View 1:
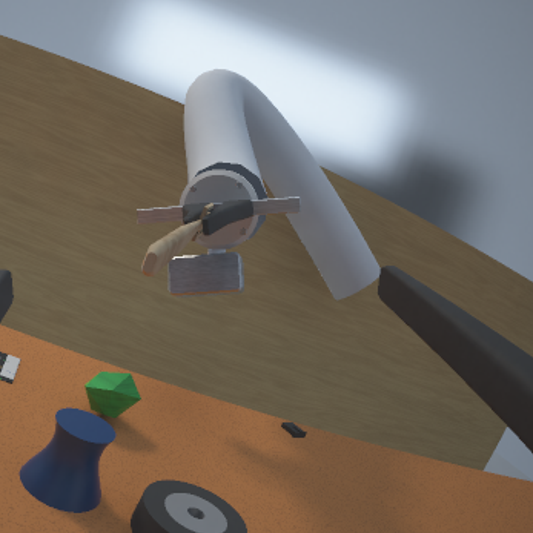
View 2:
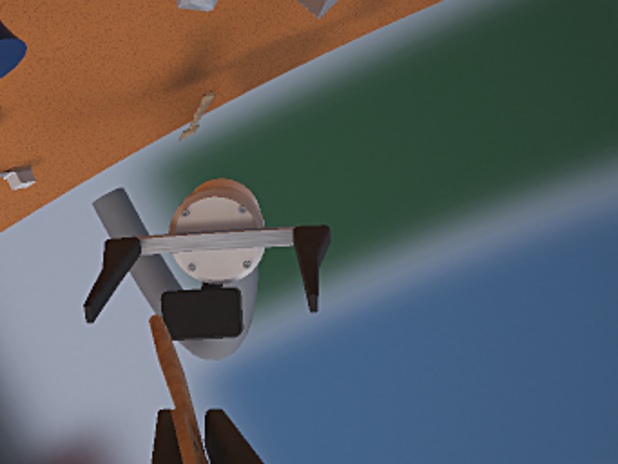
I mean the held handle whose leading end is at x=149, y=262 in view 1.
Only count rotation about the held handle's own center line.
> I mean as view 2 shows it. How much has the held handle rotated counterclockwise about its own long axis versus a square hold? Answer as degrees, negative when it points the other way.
27

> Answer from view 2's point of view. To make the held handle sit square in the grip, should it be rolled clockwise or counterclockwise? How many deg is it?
Clockwise, 27°

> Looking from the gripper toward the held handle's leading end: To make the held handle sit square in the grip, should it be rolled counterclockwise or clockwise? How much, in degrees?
Clockwise, 27°

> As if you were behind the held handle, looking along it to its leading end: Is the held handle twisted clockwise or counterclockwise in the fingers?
Counterclockwise
